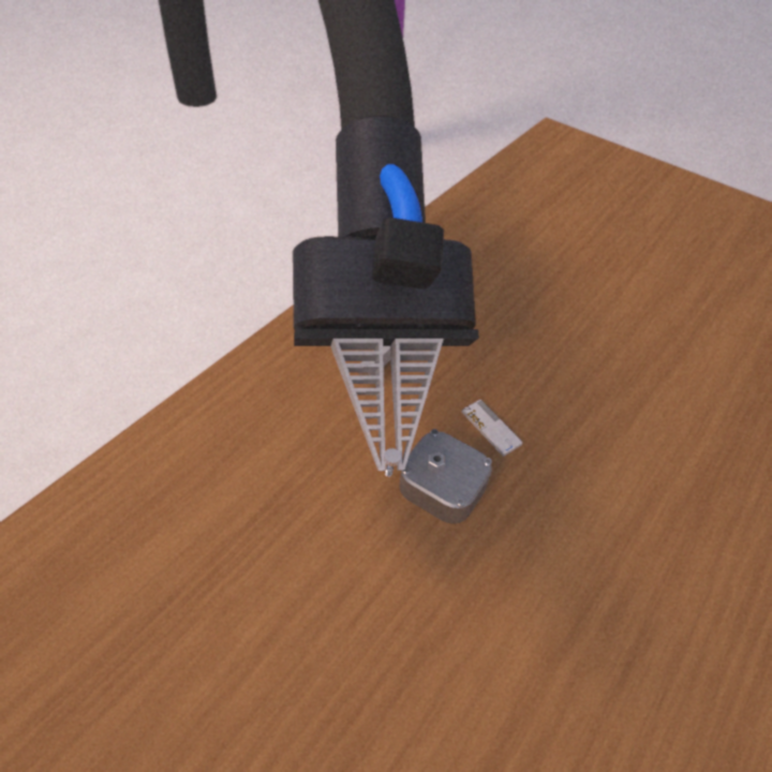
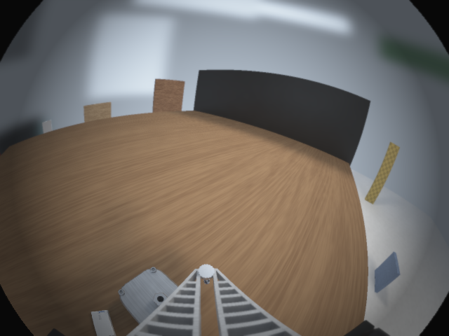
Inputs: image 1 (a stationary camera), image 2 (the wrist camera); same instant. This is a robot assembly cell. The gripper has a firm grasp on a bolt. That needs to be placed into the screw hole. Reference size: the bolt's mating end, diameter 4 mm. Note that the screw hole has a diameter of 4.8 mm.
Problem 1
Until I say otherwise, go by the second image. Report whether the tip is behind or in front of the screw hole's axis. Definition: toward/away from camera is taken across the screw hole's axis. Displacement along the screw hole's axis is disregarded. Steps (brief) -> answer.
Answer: The second image: tip at [206, 281], screw hole at [160, 298]
The first image: tip at [388, 473], screw hole at [437, 458]
Let g be the gap along the axis, d the offset away from the second image's camera, and s the offset to the right in the second image
s ≈ 33.5 mm
In the second image it looks -6.3 mm out along the axis: 0.31 g + 0.85 d - 0.43 s = -6.3
In the first image it looks -13.8 mm out along the axis: 0.56 g - 0.71 d - 0.42 s = -13.8
Solving: g = 8.6 mm, d = 6.4 mm
=> Behind

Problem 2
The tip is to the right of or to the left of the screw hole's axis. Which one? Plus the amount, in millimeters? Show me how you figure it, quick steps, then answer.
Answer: Tip at [206, 281], screw hole at [160, 298]
Gap along the axis ≈ 8.9 mm
Pushed straight in, it lands at [206, 286]
Its miss has a component of 47.9 px to the right
Scale that way ≈ 1.43 px/mm
Offset = 47.9 / 1.43 = 33.5 mm
=> 33.5 mm right
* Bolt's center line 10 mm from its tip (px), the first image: [390, 464]
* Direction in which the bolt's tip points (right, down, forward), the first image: [-0.12, 0.65, 0.75]
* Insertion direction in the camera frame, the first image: [-0.04, 0.64, 0.77]
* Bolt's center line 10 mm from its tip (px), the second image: [206, 276]
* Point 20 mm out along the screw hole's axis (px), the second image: [154, 290]
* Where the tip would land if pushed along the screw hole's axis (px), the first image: [387, 481]
